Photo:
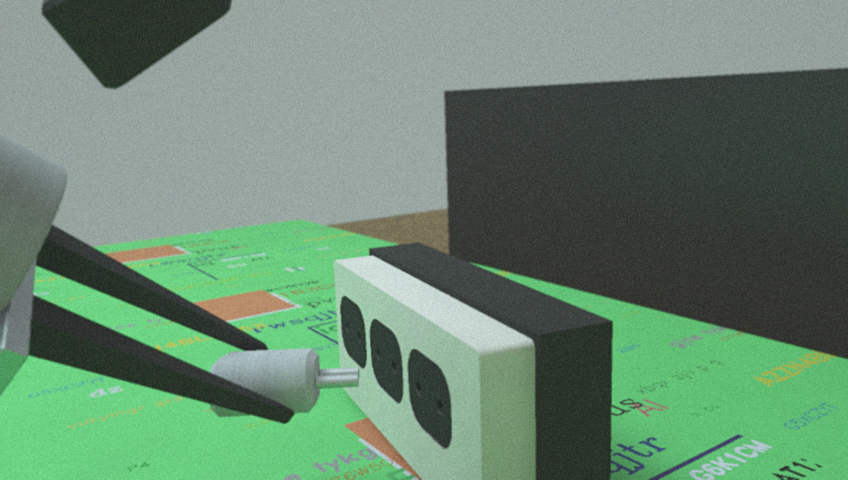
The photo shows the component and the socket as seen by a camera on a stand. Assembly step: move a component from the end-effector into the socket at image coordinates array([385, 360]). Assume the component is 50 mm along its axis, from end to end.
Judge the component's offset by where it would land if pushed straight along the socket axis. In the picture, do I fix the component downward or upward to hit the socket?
Fix it upward in the picture.
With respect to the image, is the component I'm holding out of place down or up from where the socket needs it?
down
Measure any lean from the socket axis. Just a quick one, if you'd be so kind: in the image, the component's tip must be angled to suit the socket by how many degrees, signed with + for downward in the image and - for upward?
-8°
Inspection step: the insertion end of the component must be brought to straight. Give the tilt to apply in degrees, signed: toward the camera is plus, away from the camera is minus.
-17°
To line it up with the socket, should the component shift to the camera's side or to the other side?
the other side
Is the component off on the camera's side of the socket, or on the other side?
the camera's side
